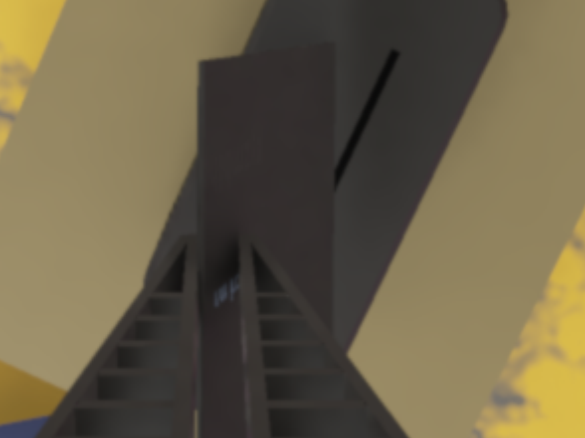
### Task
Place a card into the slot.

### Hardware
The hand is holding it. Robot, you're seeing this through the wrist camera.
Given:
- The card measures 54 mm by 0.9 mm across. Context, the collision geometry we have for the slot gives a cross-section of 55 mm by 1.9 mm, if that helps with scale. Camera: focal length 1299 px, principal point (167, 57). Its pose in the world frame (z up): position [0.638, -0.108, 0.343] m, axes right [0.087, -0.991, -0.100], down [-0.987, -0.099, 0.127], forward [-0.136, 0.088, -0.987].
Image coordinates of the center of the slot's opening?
(334, 182)
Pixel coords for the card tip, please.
(331, 189)
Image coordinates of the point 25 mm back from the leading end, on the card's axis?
(303, 210)
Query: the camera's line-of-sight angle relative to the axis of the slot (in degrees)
13
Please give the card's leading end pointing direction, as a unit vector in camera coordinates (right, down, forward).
[0.31, -0.04, 0.95]
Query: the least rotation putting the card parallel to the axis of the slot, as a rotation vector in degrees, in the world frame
[12, -4, 0]
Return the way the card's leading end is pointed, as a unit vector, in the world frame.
[-0.07, -0.22, -0.97]
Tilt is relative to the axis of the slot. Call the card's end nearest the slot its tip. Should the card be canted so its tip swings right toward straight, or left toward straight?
Left
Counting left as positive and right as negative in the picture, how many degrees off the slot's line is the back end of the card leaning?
12°
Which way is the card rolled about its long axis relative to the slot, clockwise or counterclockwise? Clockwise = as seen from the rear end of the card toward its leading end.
Counterclockwise
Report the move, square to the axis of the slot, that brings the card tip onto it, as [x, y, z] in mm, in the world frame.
[-0.3, -0.7, 0.0]
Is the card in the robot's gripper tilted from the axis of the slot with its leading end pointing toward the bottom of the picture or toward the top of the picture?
Down
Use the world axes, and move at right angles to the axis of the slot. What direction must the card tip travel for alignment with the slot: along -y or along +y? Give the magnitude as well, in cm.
0.1 cm -y
